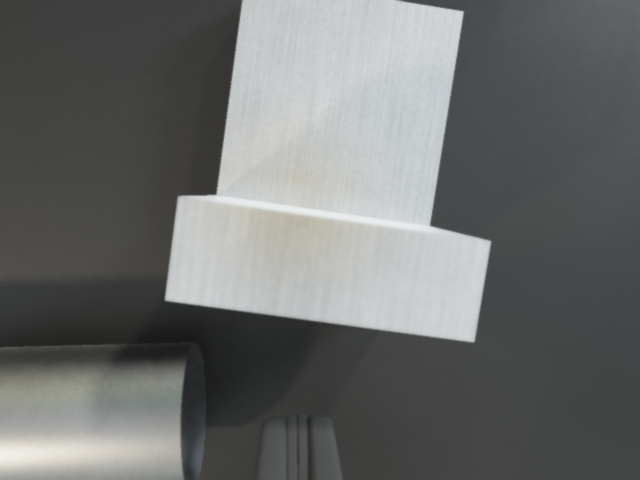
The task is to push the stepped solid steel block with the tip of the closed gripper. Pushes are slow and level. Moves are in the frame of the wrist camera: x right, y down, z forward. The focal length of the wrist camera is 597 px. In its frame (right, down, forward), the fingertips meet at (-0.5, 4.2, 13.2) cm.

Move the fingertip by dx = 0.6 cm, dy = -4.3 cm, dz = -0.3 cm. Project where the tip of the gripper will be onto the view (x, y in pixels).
(324, 235)

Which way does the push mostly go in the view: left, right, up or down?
up

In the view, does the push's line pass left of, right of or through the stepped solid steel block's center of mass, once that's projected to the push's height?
Through it

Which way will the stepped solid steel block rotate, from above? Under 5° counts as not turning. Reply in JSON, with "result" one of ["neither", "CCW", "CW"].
{"result": "neither"}
